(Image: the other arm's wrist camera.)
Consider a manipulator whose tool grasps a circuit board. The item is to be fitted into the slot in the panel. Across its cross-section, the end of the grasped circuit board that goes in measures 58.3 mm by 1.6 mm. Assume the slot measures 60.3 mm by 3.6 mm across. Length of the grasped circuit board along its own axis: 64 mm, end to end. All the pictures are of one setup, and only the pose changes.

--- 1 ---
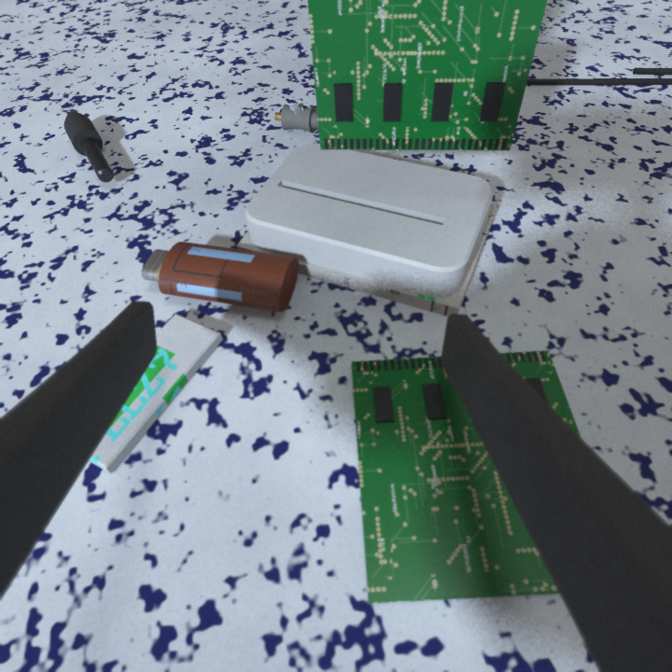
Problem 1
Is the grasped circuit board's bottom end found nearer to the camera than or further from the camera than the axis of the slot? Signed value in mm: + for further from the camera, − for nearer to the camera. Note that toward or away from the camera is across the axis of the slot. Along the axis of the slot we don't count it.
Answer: +2.7
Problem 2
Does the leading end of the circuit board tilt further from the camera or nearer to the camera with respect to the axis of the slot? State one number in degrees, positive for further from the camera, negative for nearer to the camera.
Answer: 0
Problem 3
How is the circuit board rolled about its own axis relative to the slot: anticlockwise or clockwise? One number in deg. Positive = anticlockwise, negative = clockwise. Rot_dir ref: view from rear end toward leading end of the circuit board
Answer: +18

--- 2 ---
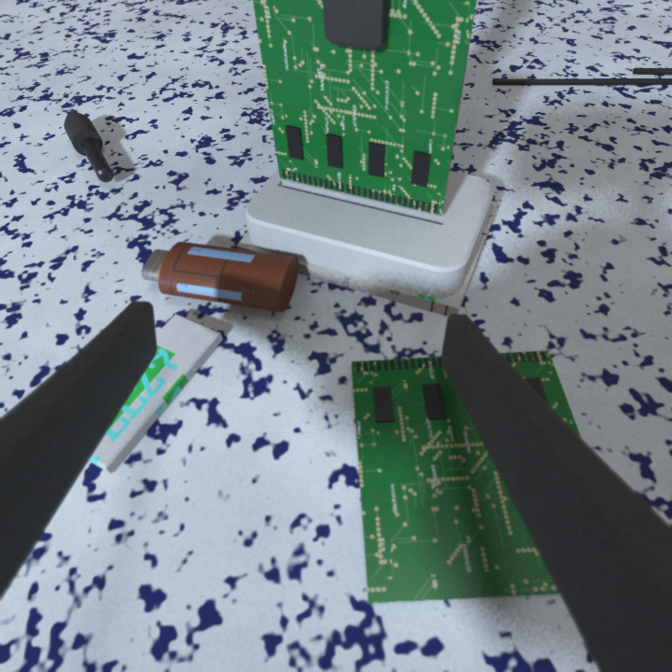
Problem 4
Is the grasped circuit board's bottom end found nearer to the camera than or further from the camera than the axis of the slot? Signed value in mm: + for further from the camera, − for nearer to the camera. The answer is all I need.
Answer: 0.0
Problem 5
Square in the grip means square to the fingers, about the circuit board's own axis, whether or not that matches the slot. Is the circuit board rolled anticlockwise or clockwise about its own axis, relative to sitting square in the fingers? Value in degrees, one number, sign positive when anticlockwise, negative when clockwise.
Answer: 0
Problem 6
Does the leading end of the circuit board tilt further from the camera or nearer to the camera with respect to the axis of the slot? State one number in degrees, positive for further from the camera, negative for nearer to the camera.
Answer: 0
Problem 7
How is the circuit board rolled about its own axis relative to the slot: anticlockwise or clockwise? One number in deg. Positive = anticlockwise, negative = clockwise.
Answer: 0

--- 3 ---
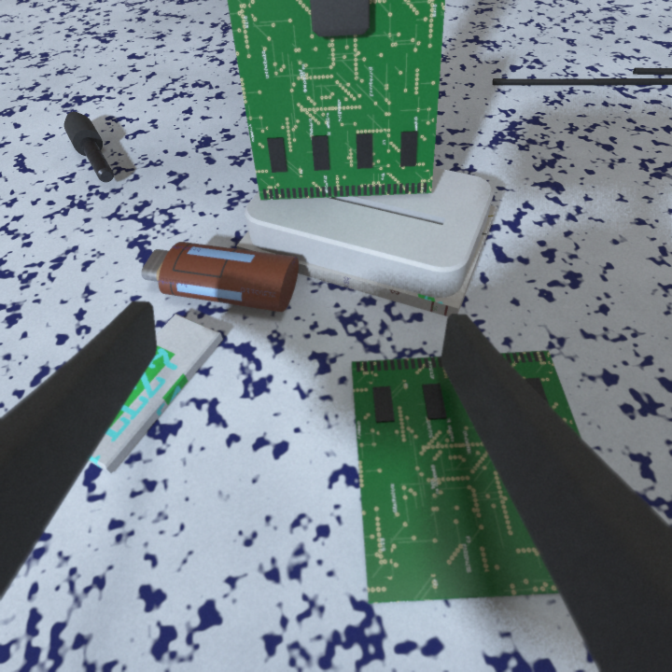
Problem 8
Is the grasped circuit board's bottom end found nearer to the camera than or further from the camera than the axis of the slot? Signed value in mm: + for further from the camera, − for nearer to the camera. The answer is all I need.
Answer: +2.0
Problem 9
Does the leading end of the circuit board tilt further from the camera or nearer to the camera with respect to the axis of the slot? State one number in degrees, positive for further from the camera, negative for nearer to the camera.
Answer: -12
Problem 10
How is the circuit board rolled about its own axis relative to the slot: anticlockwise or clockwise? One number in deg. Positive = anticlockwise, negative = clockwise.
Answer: +23

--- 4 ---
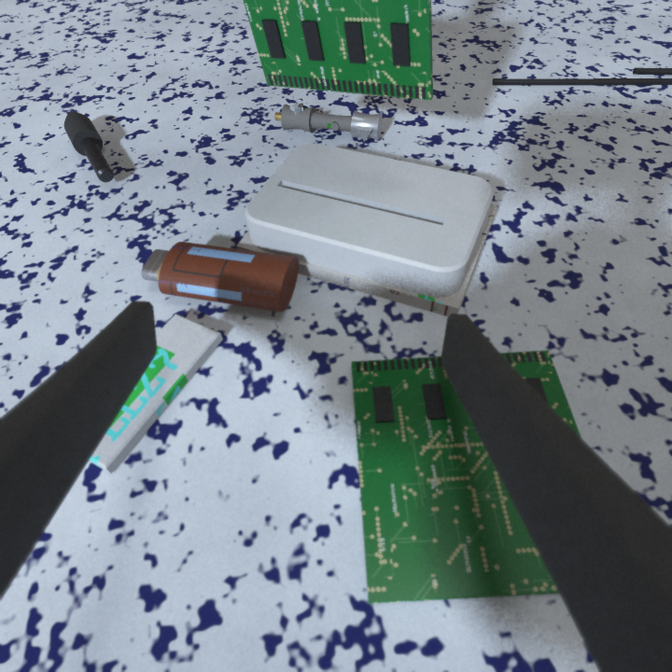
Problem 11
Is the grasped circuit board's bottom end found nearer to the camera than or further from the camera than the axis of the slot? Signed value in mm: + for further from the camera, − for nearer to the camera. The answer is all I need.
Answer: +18.2
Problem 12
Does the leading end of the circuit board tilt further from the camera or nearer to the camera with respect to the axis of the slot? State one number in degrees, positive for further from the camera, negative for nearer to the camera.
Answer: +1
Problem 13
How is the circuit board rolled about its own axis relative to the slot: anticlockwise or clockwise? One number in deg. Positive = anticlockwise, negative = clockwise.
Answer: -4

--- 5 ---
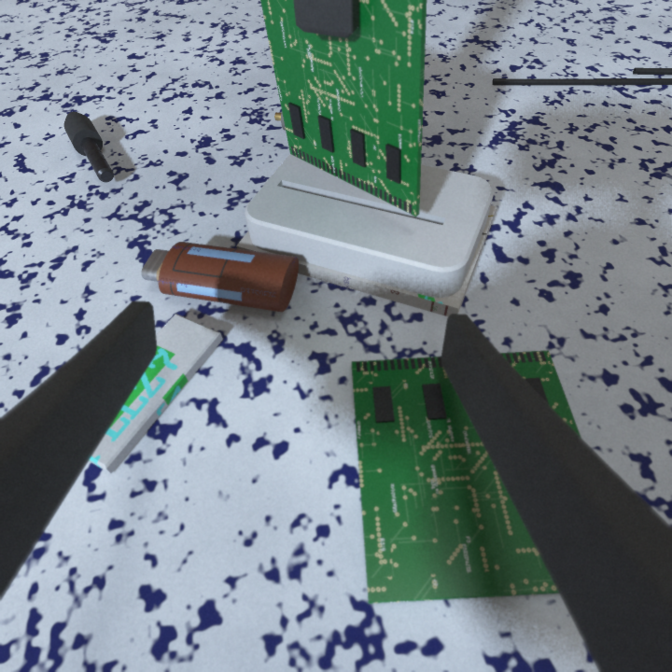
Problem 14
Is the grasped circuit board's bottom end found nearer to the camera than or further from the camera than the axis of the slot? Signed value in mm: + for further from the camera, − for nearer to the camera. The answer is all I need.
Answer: +2.8
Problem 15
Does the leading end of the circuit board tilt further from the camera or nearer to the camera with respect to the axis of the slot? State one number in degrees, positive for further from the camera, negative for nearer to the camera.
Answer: -1
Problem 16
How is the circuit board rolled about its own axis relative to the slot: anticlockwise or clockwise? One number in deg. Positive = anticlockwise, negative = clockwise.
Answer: -21

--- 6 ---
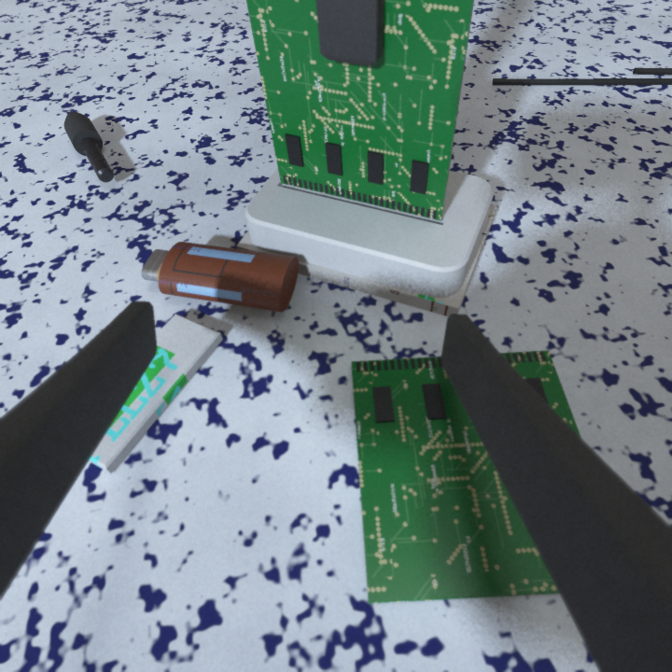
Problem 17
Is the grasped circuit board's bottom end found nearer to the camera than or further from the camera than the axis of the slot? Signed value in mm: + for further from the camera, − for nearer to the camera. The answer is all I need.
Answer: +0.1
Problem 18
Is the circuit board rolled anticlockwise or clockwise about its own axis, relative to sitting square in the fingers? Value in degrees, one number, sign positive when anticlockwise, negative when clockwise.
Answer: 0
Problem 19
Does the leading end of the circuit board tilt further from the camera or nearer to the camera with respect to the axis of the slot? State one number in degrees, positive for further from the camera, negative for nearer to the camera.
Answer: +3
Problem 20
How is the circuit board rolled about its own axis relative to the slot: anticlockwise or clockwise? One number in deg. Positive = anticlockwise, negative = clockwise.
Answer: 0

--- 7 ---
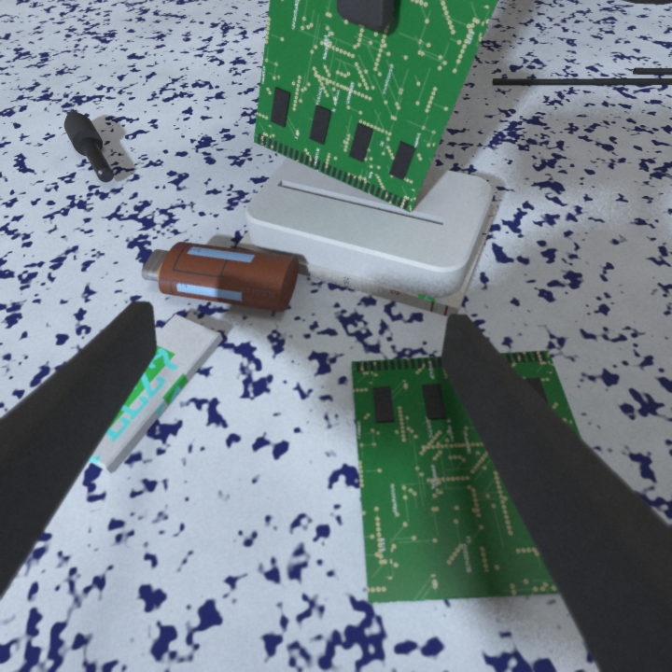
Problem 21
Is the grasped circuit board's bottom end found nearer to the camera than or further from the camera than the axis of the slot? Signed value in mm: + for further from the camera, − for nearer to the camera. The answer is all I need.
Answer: +4.3
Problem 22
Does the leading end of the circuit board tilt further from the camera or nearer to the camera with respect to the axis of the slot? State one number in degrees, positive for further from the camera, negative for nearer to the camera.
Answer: -3
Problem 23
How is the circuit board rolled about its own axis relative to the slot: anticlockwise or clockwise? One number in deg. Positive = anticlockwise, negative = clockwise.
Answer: 0

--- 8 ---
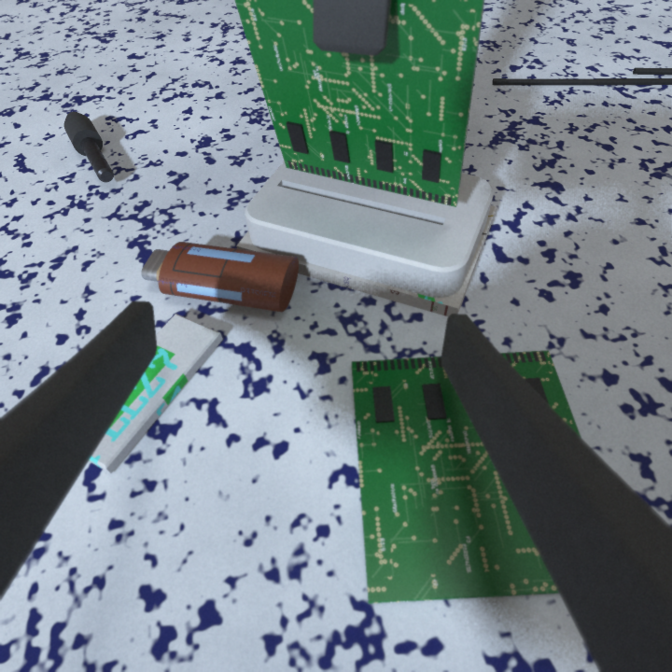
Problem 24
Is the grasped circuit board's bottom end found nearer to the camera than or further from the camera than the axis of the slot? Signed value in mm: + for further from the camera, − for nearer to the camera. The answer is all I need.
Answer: -3.5
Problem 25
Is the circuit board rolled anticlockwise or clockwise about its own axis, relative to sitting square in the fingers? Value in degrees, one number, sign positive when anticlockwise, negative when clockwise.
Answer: -14
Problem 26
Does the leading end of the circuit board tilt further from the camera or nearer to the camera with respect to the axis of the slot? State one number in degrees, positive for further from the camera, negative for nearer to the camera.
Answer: +13
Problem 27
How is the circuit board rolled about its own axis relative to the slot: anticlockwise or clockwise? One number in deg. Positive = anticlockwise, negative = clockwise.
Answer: 0
